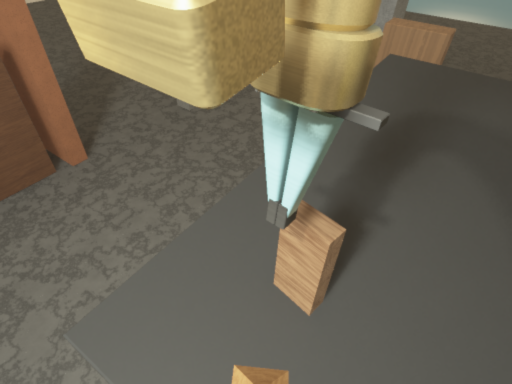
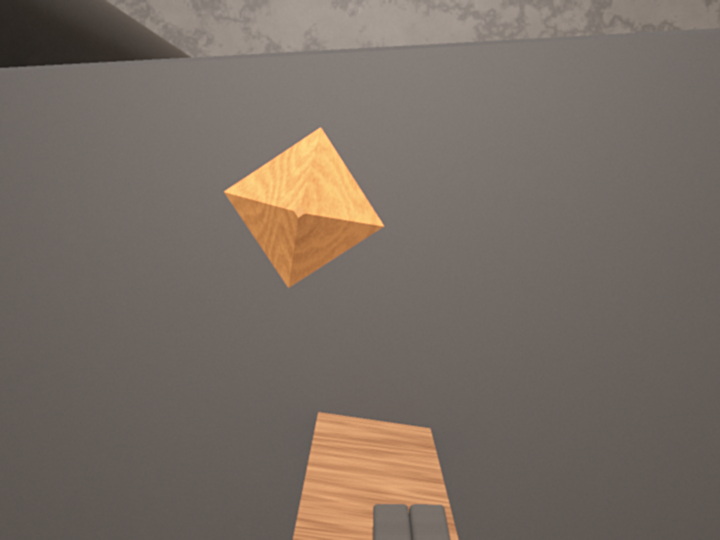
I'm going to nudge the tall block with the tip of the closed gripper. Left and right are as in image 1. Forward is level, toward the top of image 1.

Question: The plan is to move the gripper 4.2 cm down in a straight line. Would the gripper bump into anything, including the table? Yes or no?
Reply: No
